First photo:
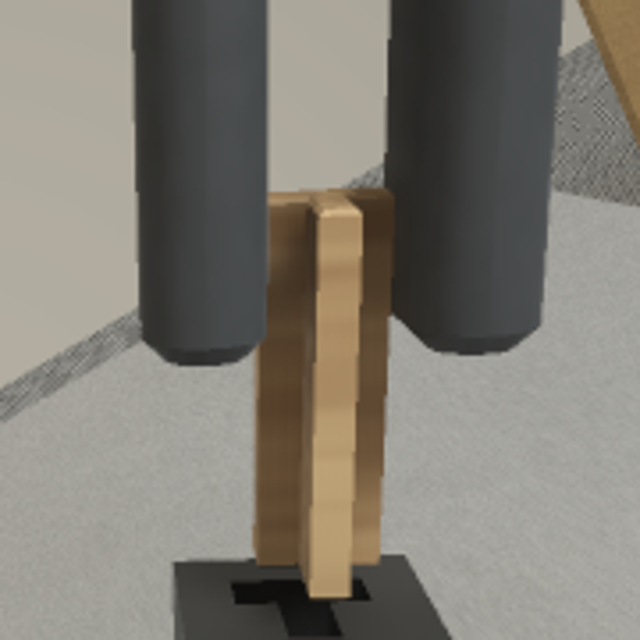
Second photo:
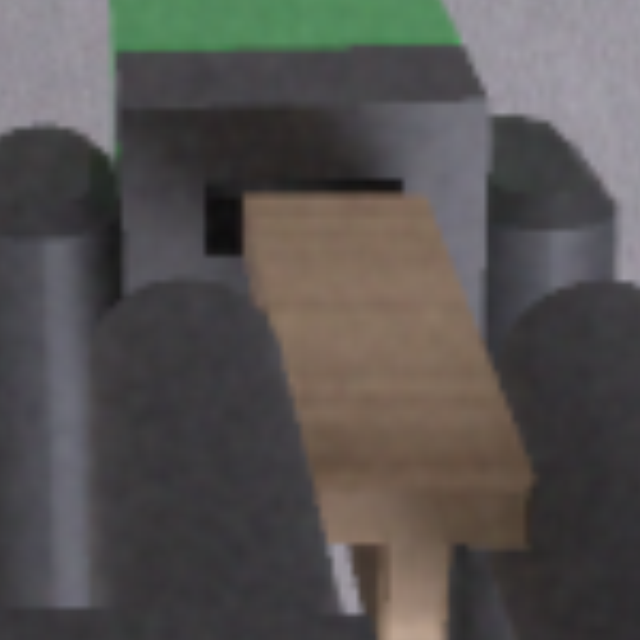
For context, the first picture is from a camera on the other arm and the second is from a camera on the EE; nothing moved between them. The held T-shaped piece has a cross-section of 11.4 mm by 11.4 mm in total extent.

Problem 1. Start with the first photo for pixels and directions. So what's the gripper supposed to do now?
Shift the held T-shaped piece 1.3 mm to the left and 1.3 mm nearer to the camera. Then guide it straight in.
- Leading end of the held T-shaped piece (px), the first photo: [320, 575]
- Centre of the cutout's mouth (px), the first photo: [305, 607]
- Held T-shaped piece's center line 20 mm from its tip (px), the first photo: [325, 372]
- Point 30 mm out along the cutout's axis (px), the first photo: [312, 297]
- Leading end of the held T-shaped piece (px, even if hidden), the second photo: [331, 272]
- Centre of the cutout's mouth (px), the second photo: [302, 268]
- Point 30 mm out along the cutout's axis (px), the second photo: [363, 510]
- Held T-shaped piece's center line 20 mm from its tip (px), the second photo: [373, 427]
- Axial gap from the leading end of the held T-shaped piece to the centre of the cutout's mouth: 2.8 mm
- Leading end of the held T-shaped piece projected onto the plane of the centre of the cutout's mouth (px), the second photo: [326, 254]
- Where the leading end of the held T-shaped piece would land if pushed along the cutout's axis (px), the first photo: [319, 602]
